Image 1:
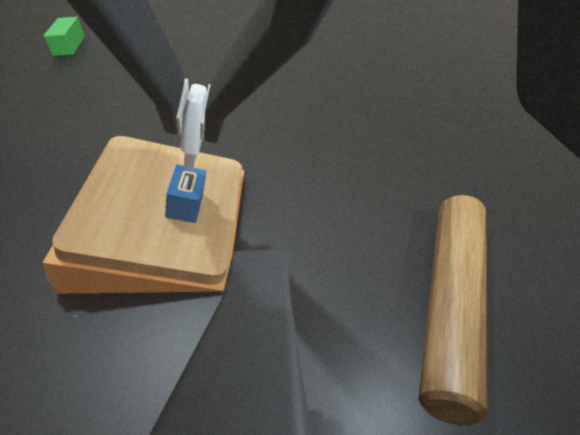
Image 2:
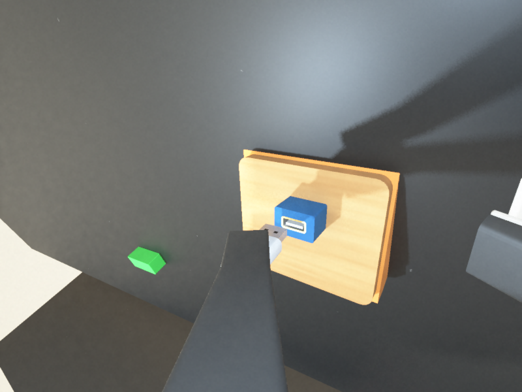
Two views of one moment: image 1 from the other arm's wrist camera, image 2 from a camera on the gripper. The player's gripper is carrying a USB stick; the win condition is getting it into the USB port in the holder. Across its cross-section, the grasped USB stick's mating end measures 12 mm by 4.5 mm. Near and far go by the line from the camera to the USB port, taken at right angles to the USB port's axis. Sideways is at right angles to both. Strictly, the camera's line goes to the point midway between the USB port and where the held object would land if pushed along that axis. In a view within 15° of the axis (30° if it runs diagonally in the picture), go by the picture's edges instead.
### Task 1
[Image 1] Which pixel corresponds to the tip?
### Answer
(190, 161)
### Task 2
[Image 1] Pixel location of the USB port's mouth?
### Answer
(187, 181)
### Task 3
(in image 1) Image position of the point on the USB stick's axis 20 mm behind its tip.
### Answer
(193, 127)
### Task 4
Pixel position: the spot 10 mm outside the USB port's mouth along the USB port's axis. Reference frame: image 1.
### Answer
(189, 165)
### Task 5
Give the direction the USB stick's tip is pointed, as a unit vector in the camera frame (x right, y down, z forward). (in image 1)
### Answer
[-0.25, 0.63, 0.73]
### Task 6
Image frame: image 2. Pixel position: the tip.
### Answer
(276, 229)
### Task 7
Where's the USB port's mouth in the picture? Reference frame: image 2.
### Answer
(293, 224)
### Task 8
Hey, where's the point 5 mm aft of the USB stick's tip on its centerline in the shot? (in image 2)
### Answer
(271, 234)
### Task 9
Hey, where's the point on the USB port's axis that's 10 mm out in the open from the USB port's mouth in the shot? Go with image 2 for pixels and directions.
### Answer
(283, 233)
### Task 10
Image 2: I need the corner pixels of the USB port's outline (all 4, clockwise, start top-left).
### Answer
(283, 217), (304, 223), (304, 232), (283, 225)
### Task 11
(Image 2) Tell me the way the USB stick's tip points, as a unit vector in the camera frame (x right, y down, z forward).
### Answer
[0.46, -0.37, 0.81]
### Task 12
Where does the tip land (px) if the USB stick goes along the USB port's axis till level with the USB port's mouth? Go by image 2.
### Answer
(284, 222)
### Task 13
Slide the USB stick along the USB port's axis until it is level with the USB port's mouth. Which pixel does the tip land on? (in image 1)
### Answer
(188, 174)
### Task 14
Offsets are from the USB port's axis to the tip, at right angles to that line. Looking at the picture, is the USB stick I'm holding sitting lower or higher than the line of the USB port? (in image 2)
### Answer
higher
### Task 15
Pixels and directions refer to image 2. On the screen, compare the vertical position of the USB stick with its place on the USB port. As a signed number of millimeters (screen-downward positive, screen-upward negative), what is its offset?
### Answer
-3.8 mm
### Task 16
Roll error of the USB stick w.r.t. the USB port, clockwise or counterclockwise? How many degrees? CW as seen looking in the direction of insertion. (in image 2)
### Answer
0°
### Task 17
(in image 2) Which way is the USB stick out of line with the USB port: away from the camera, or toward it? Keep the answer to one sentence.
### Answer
It is out of line away from the camera.
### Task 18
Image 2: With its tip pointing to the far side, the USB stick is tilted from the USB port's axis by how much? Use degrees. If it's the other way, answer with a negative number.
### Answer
3
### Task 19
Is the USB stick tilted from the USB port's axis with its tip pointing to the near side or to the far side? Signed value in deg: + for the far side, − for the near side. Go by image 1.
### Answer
5
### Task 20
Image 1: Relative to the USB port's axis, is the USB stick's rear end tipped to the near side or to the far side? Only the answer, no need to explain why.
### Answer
Near side
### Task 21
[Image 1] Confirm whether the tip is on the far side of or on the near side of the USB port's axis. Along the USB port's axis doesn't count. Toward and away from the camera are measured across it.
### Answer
Far side
